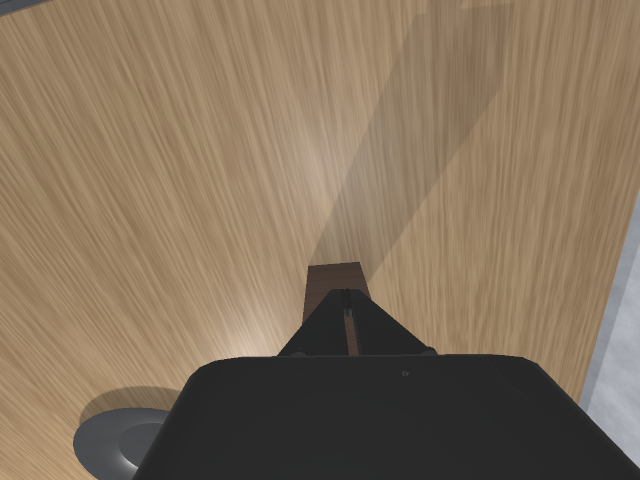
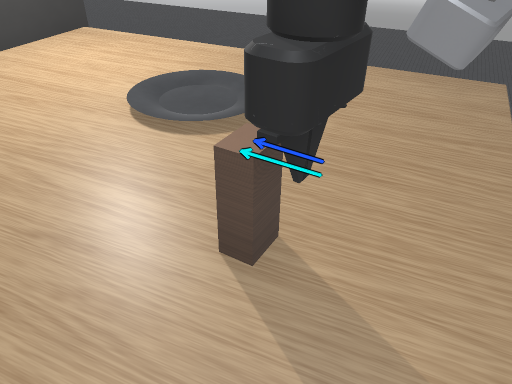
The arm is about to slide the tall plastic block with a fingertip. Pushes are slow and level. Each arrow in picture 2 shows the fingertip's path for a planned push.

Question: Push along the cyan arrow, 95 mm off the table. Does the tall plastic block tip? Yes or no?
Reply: Yes
